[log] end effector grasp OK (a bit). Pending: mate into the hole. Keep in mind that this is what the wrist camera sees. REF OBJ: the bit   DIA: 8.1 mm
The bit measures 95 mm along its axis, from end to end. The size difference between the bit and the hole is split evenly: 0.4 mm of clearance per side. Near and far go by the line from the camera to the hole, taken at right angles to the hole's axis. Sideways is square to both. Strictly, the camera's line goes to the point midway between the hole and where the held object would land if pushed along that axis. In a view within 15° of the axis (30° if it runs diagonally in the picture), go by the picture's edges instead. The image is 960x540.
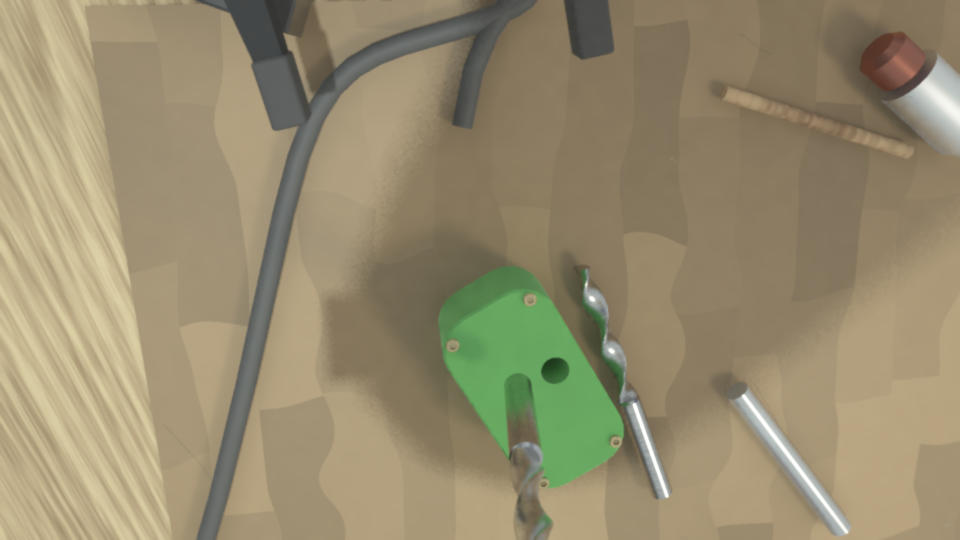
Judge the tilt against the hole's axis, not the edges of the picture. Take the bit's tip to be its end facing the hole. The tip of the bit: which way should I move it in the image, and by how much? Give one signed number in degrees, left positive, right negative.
5°
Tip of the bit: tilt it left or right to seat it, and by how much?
Left by 5°
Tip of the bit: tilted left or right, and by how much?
Right by 5°
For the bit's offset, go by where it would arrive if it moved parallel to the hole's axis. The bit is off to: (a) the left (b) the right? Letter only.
a
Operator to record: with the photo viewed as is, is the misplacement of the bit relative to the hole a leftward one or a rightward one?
Leftward
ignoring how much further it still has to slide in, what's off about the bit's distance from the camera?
it's too close
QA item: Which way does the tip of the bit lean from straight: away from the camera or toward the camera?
The tip leans 3° away from the camera.
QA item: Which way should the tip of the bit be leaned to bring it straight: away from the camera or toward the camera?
The tip should be leaned 3° toward the camera.
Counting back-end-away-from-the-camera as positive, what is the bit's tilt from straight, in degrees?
-3 degrees
